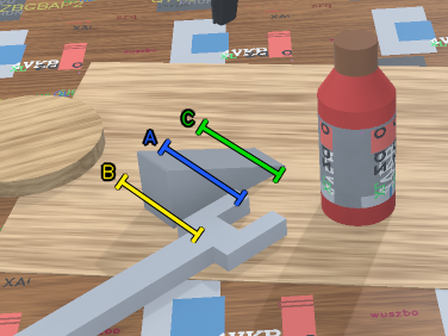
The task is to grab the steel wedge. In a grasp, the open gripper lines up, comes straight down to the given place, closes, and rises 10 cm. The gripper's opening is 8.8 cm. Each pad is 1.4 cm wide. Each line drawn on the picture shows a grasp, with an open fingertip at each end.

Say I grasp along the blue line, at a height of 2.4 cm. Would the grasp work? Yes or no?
Yes
